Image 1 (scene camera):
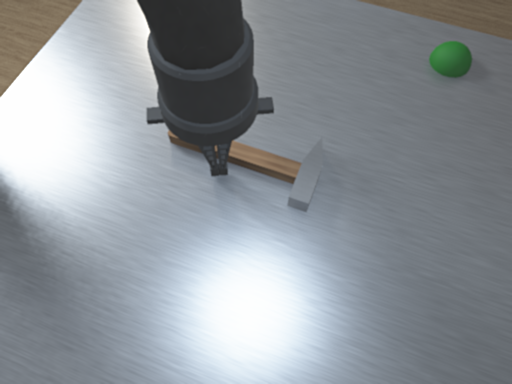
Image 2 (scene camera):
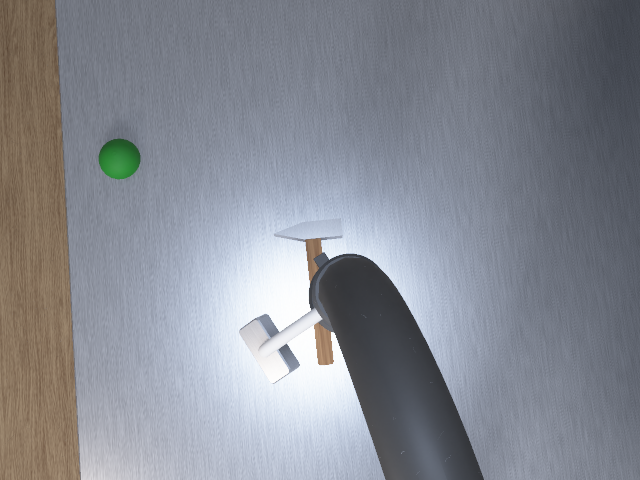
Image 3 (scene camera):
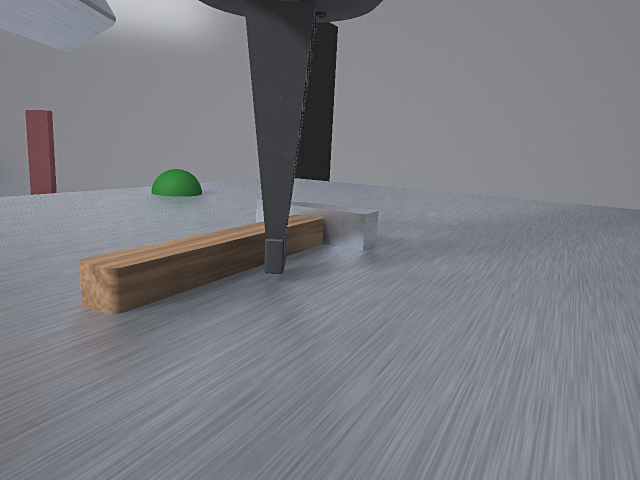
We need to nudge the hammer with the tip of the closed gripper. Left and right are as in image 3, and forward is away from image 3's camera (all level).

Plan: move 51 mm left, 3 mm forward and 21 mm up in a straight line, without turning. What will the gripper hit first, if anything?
The hammer
